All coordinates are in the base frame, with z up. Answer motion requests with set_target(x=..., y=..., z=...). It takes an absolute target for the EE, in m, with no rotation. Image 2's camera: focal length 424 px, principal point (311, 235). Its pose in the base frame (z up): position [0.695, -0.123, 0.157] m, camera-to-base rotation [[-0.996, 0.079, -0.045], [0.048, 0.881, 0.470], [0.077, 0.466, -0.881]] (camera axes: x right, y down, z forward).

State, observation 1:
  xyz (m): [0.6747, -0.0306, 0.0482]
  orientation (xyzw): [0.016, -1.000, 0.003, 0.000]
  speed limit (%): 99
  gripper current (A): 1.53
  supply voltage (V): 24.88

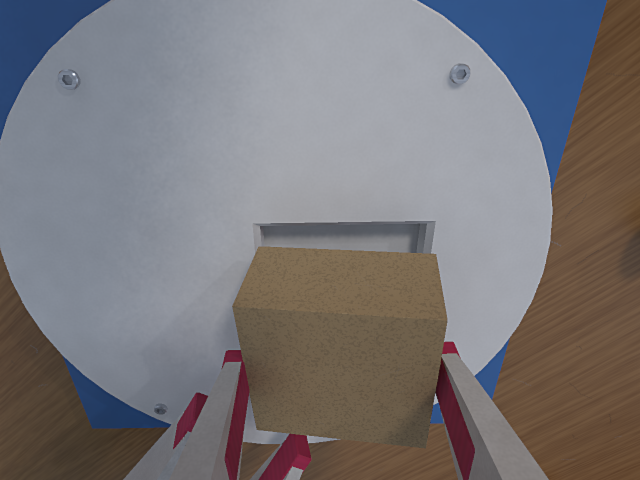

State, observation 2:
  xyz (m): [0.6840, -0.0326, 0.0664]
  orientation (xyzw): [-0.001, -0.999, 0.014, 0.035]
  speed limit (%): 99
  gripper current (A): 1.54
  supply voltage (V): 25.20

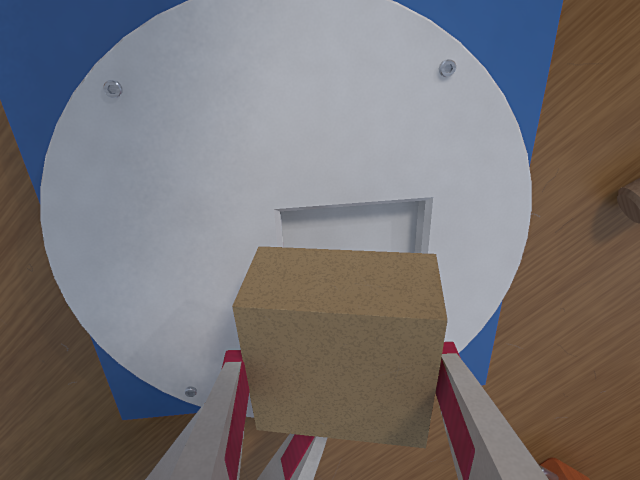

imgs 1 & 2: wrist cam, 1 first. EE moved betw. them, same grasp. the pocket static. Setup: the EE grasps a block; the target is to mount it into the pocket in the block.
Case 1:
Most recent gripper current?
1.54 A
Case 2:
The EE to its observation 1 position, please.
set_target(x=0.6747, y=-0.0306, z=0.0482)
